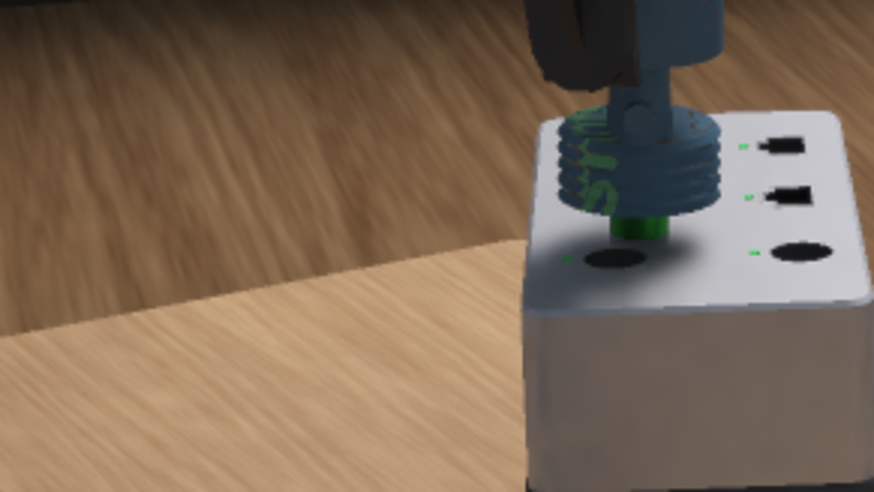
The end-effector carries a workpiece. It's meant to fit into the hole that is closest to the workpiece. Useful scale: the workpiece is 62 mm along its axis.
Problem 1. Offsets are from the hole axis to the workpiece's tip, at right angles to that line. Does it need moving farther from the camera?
No.

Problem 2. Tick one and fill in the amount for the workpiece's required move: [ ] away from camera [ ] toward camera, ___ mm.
Toward camera, 10.4 mm

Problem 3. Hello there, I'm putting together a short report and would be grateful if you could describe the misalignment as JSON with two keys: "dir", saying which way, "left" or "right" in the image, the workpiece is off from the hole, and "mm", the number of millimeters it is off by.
{"dir": "right", "mm": 4.6}

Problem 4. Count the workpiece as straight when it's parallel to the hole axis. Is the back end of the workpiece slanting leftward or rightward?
It slants rightward.

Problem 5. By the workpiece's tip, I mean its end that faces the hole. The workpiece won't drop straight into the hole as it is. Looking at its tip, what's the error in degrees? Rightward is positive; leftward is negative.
-2°

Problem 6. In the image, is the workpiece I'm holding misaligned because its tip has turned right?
No
